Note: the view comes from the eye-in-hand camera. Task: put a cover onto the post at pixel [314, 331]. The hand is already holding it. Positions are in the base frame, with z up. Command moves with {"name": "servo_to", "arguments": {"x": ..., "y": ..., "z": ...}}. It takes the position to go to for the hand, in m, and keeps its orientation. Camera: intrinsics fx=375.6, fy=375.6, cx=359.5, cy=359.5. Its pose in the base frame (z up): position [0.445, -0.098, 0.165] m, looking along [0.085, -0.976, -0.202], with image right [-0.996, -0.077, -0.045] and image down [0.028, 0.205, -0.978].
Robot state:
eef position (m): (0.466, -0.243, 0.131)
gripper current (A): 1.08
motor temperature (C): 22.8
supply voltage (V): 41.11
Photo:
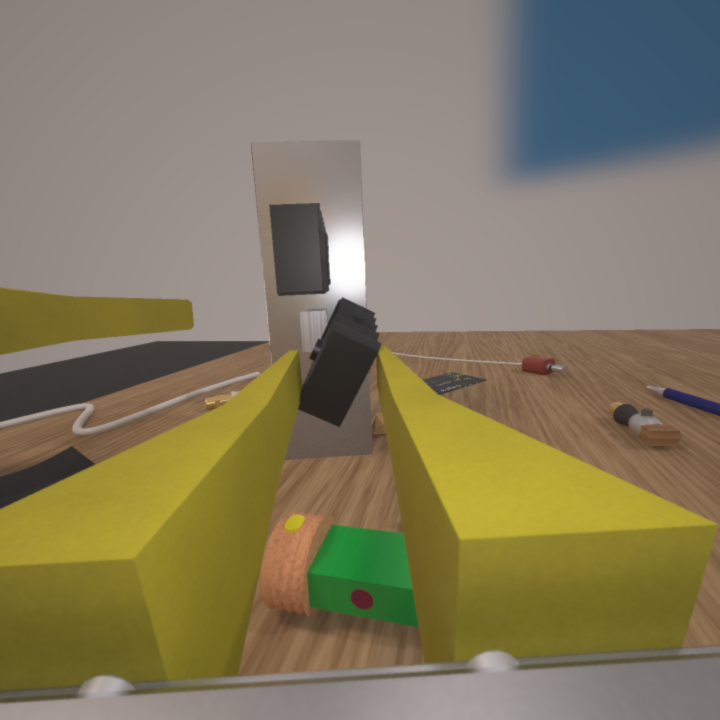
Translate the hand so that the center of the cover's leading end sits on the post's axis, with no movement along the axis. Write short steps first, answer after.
Now at (0.466, -0.243, 0.131)
Move by (0.018, 0.002, 0.000)
x: 0.466 + 0.018 = 0.484
y: -0.243 + 0.002 = -0.241
z: 0.131 + 0.000 = 0.131
Answer: {"name": "servo_to", "arguments": {"x": 0.484, "y": -0.241, "z": 0.131}}
